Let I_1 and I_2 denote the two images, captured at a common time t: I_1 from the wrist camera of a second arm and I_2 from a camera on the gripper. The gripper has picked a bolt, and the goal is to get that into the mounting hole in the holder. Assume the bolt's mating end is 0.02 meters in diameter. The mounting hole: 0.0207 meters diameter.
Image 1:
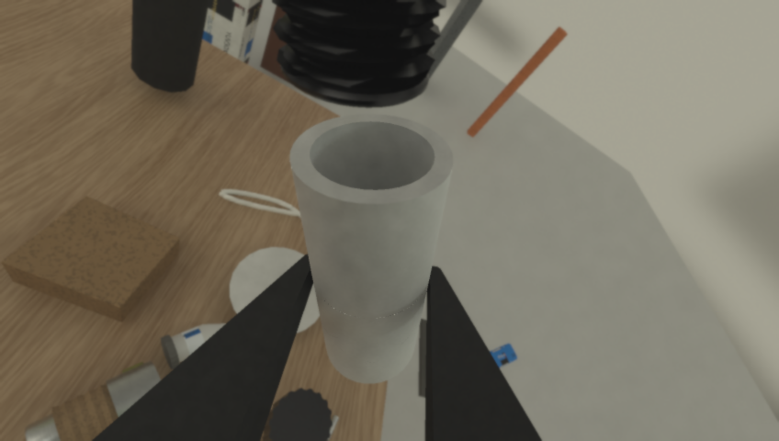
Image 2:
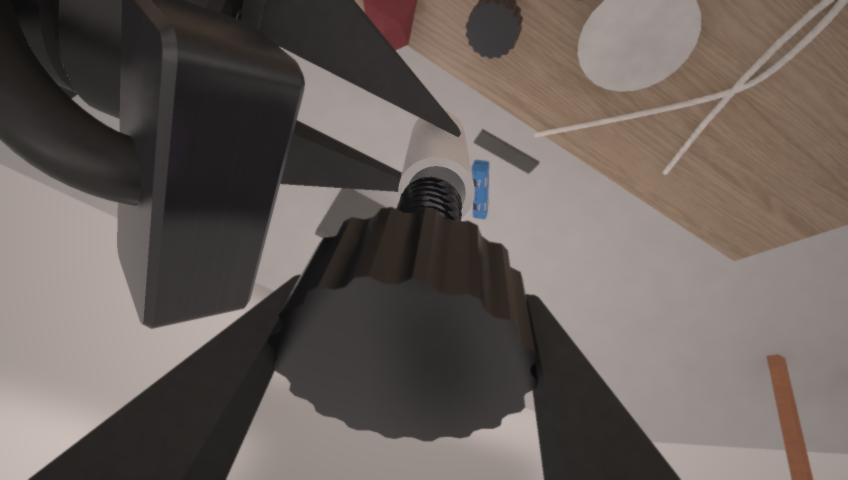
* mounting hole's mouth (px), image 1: (373,151)

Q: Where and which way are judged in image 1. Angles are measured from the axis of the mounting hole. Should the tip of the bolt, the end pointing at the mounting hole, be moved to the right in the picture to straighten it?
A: Yes

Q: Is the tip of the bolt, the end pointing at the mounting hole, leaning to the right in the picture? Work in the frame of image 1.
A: No
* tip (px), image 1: (356,74)
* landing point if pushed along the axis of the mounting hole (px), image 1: (358,159)
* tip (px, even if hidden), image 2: (430,203)
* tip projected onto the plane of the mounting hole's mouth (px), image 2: (431,185)

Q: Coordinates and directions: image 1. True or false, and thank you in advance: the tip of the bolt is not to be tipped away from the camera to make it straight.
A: True

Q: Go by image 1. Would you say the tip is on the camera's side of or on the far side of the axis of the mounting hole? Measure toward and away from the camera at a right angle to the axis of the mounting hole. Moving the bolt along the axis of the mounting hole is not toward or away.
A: camera's side
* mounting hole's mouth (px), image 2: (436,194)
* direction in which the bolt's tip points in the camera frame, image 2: [0.09, -0.59, 0.80]

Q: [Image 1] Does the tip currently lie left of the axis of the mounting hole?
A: yes

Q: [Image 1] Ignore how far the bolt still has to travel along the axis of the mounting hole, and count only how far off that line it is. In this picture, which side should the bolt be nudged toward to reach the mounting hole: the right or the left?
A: It should be nudged toward the right.
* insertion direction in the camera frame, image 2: [0.03, -0.54, 0.84]

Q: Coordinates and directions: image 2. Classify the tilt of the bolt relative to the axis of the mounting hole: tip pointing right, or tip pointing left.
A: right

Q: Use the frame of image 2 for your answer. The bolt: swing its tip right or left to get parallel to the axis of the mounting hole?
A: left

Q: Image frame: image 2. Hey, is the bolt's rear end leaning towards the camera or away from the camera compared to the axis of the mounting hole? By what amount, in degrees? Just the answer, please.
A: away, 3°

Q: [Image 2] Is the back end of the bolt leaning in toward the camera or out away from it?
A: away
